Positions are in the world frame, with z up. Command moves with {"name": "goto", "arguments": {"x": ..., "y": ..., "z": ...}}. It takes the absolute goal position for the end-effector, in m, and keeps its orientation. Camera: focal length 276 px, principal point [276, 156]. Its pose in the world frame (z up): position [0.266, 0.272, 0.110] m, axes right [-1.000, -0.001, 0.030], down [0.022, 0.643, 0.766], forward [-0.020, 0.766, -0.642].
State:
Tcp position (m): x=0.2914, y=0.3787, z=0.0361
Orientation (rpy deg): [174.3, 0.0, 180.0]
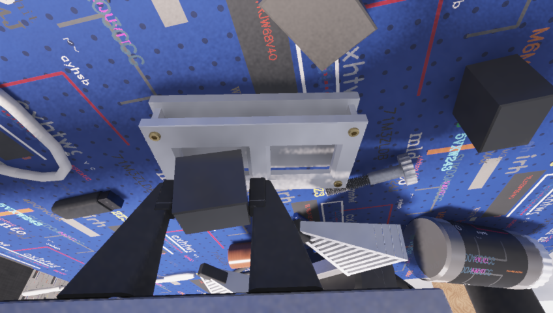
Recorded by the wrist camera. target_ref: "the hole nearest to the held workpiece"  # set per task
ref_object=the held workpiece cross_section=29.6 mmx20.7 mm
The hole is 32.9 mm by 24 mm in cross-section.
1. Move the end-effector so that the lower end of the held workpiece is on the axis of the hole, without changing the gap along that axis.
{"name": "goto", "arguments": {"x": 0.2915, "y": 0.3842, "z": 0.0361}}
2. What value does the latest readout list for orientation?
[174.3, 0.0, 180.0]
